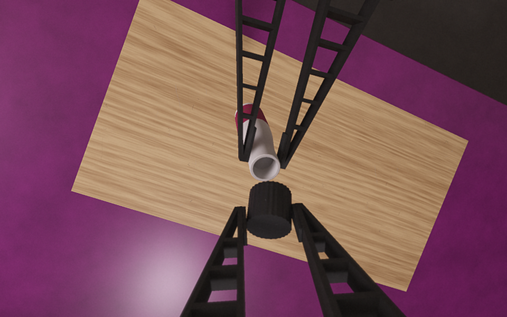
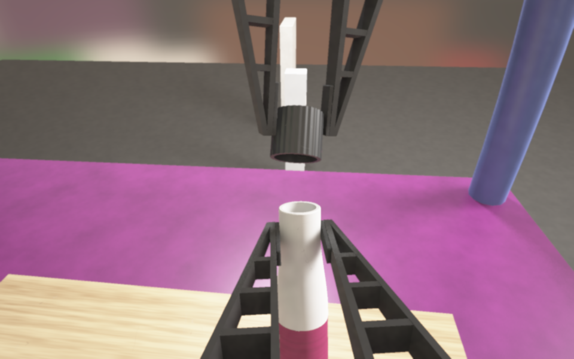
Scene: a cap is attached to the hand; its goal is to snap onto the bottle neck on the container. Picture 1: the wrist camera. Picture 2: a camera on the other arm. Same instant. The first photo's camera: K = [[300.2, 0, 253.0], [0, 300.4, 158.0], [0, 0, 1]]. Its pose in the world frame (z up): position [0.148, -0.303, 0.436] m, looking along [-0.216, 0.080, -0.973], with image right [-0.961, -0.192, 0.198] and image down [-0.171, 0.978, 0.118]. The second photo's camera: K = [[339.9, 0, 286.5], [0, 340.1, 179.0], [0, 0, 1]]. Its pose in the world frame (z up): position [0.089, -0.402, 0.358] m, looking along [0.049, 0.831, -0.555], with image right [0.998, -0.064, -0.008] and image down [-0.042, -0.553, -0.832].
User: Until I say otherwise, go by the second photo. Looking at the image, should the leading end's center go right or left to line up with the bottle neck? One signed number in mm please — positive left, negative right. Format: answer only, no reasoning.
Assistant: -1.2

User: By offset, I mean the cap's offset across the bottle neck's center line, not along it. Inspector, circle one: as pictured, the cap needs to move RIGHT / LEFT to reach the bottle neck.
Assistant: Right

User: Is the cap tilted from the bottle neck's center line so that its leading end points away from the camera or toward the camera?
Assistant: toward

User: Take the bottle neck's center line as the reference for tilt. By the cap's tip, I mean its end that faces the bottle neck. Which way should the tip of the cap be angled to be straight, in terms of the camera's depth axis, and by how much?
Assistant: Away from the camera, 21°

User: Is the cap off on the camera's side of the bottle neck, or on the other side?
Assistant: the other side

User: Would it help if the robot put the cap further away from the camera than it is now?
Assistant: No
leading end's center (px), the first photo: (270, 194)
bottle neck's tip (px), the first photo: (265, 168)
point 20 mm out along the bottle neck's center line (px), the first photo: (271, 186)
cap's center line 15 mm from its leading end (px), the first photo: (269, 218)
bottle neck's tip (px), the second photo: (299, 207)
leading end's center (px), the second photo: (295, 158)
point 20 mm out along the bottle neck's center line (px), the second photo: (298, 162)
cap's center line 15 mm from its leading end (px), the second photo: (297, 125)
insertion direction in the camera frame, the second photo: [0.03, 0.97, 0.23]
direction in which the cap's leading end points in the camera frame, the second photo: [-0.06, 0.99, -0.14]
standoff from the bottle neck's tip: 21.0 mm
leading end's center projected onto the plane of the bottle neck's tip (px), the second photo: (296, 204)
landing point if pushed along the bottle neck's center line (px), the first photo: (264, 174)

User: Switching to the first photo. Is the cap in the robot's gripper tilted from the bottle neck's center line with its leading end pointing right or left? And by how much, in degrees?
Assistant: right, 16 deg

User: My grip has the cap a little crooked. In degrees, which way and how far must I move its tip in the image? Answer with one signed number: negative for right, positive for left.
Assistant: 16°
